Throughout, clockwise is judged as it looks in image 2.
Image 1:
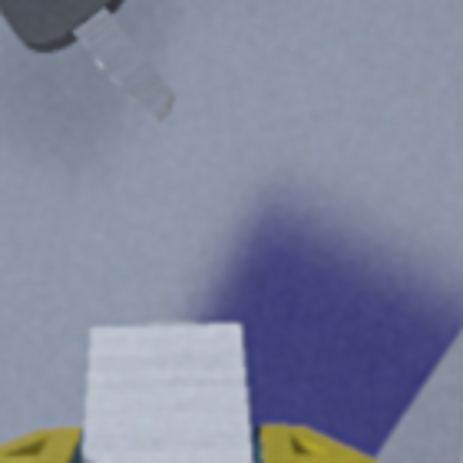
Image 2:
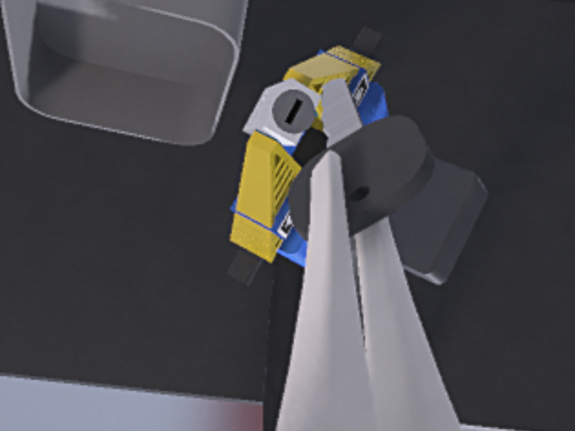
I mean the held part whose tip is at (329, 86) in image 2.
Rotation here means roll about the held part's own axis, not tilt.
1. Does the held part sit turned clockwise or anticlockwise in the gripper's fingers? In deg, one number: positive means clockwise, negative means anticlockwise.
24.1
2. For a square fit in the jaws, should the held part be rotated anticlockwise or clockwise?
Anticlockwise
